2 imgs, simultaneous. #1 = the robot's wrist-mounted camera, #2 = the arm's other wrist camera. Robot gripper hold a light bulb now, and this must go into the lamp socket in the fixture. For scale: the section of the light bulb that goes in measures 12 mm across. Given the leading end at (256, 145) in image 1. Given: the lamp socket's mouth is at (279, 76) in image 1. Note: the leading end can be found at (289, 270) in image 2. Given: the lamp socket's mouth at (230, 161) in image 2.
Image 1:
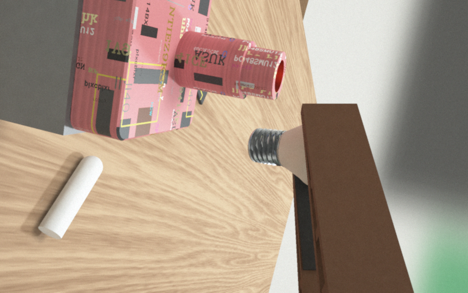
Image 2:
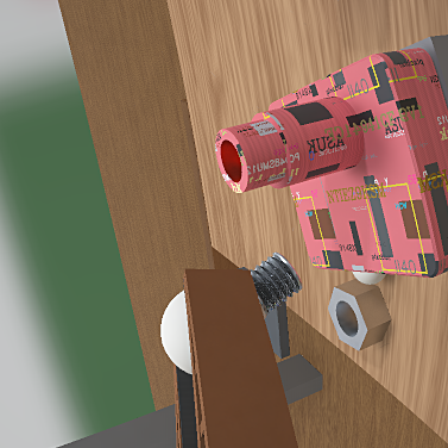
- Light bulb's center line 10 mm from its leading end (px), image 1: (282, 148)
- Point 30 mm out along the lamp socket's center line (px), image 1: (356, 90)
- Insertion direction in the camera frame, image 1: [-0.94, -0.22, 0.27]
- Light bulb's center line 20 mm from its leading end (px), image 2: (226, 316)
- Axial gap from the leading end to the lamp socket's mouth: 3.4 mm
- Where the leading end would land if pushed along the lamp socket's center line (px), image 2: (300, 266)
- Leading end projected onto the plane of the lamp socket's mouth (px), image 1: (247, 143)
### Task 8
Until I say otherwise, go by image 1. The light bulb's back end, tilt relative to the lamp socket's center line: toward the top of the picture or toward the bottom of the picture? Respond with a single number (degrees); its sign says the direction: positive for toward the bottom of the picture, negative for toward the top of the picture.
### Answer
-7
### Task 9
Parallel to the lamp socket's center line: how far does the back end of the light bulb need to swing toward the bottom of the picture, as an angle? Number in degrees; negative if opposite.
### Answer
7
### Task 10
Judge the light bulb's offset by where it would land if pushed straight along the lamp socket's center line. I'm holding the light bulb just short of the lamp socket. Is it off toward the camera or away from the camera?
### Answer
It's off toward the camera.
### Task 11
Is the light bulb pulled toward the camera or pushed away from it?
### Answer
pulled
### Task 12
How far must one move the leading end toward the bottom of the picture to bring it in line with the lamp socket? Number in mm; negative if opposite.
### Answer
-26.0
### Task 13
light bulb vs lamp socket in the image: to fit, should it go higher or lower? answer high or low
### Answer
high
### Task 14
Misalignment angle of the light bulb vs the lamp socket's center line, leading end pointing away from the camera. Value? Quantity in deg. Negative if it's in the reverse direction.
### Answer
19
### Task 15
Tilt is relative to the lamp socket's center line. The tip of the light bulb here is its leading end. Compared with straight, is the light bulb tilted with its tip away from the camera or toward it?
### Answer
It's tilted with its tip away from the camera.
